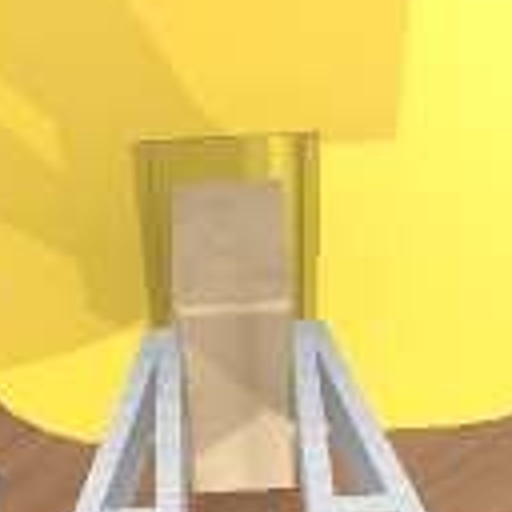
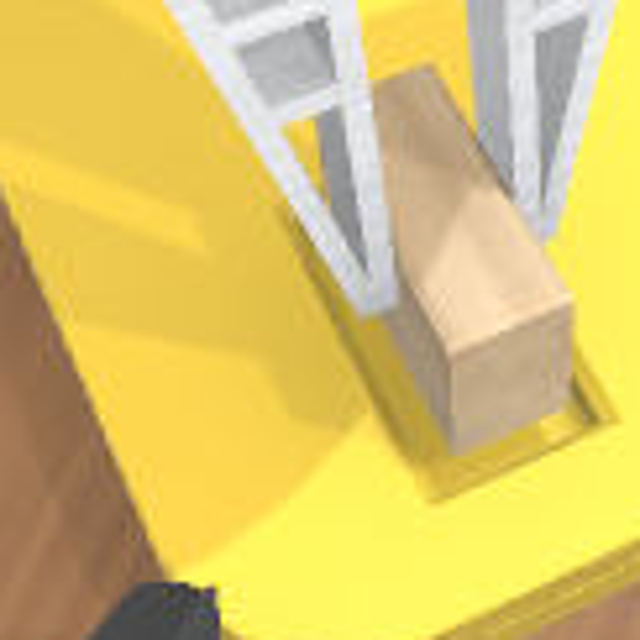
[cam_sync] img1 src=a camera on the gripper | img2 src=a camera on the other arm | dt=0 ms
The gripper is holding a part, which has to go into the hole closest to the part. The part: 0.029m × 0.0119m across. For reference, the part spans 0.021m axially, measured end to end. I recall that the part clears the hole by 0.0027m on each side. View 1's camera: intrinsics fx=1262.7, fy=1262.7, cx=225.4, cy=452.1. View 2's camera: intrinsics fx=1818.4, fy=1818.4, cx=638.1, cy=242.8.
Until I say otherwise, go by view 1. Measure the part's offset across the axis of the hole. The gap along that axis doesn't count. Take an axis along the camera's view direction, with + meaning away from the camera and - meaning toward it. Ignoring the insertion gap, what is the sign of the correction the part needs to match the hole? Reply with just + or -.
-
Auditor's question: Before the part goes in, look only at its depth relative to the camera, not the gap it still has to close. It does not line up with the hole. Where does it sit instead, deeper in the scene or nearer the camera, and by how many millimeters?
Deeper in the scene, 1 mm
